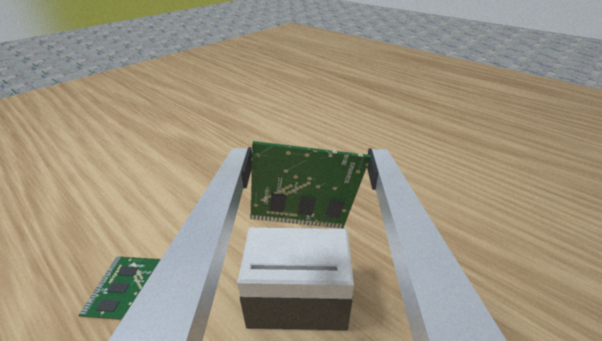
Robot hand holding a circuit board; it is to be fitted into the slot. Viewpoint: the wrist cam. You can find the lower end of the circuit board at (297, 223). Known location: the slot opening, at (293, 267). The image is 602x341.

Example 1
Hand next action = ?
Tilt the circuit board's rear end 7 deg left and 9 deg away from the camera, pivoting on its leading end. Move the circuit board 2.5 mm left and 1.9 mm toward the camera. Then slide it straight in.
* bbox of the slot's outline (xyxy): [250, 264, 337, 269]
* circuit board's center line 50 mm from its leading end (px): (311, 153)
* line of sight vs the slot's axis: 36 deg
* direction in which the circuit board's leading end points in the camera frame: [-0.13, 0.70, 0.71]
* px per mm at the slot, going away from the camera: 1.4
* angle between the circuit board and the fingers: 80 deg
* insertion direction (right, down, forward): [0.00, 0.80, 0.60]
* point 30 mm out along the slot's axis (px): (292, 232)
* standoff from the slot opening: 34.8 mm
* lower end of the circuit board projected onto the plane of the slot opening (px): (298, 264)
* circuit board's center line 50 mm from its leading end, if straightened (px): (295, 142)
